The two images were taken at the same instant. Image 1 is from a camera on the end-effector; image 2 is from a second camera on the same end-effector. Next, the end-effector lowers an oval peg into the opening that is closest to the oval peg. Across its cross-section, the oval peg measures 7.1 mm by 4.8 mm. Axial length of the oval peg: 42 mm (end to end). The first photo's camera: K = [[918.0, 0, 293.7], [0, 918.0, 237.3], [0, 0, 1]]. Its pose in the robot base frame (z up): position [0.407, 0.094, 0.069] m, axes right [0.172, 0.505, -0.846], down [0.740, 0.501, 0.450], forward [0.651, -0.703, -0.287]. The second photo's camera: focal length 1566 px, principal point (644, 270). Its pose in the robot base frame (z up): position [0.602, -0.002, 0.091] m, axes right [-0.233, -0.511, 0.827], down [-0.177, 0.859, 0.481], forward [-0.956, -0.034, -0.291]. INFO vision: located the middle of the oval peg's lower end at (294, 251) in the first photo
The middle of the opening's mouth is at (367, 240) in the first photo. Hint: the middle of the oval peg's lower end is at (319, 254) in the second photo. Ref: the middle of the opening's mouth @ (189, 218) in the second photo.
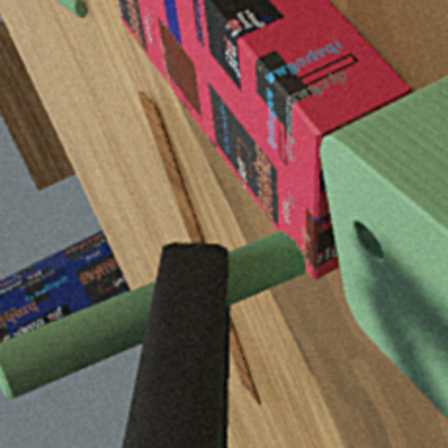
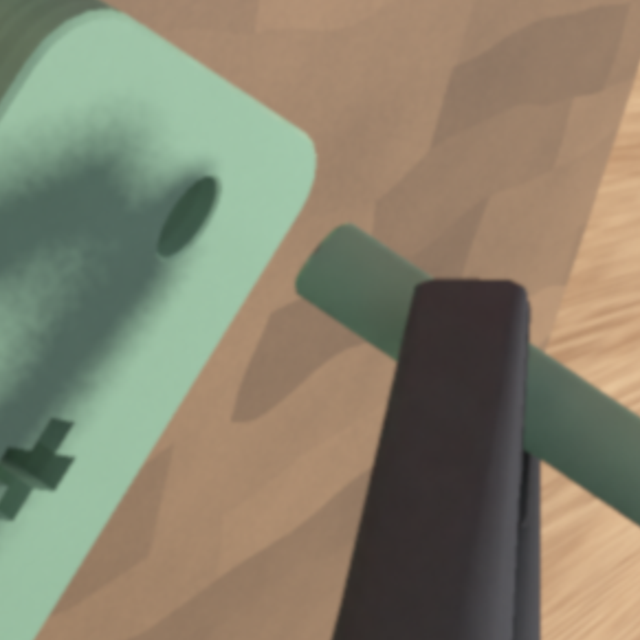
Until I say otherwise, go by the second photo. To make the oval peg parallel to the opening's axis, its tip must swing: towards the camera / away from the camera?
away
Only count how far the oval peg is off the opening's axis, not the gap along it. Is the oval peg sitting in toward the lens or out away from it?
out
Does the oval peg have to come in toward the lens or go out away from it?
in
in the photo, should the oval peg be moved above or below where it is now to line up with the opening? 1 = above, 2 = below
2
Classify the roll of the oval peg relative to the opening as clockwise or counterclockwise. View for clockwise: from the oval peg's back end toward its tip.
clockwise
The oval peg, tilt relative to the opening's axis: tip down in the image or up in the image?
up
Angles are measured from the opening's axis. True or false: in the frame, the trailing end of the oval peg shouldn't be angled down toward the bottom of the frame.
True
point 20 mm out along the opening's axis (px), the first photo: (245, 307)
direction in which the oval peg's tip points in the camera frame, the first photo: [0.84, -0.34, 0.43]
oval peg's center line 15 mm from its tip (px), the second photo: (476, 361)
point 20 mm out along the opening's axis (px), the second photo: (388, 344)
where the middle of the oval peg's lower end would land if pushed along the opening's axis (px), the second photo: (222, 194)
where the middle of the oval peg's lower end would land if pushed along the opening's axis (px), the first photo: (354, 218)
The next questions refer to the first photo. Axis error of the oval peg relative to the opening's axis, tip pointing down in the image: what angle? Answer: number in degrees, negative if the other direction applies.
5
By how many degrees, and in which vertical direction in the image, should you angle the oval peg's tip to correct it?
5° up
